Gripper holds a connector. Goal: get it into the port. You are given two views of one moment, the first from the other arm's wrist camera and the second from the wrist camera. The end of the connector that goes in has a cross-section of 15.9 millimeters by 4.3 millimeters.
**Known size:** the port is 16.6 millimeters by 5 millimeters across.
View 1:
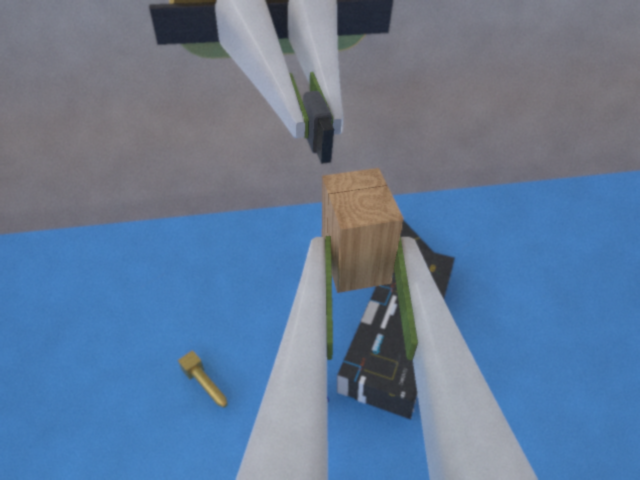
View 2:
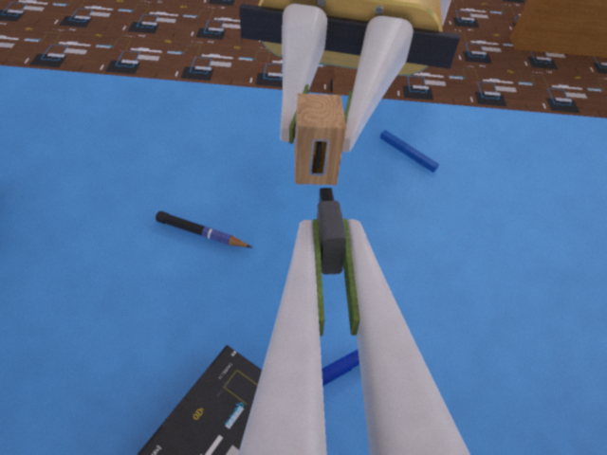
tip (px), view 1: x=327, y=147
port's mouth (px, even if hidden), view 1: x=348, y=206
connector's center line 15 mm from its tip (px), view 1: x=317, y=124
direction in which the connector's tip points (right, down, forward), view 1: [0.26, 0.74, -0.62]
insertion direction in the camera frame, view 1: [0.21, 0.72, -0.67]
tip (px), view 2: x=324, y=204
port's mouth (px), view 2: x=318, y=157
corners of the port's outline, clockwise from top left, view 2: x=314, y=141, x=327, y=141, x=323, y=173, x=311, y=173
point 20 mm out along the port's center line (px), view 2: x=321, y=191
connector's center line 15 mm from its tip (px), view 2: x=329, y=234
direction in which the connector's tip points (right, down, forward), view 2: [-0.08, -0.71, 0.70]
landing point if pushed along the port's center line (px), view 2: x=320, y=152
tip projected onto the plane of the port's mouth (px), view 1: x=348, y=199
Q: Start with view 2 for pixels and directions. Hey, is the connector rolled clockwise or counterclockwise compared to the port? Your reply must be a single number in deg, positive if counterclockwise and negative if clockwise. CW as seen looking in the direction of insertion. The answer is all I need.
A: 2
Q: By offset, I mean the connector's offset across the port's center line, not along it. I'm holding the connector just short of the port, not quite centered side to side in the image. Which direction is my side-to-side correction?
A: Leftward.
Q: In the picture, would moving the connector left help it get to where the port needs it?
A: Yes
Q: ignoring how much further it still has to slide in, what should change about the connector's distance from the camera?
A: make it farther
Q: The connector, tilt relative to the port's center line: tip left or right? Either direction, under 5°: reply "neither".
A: neither
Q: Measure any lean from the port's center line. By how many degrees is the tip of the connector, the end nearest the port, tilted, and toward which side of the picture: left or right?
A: 3° to the left
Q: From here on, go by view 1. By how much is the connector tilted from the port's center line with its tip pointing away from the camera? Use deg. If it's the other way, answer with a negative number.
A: 4
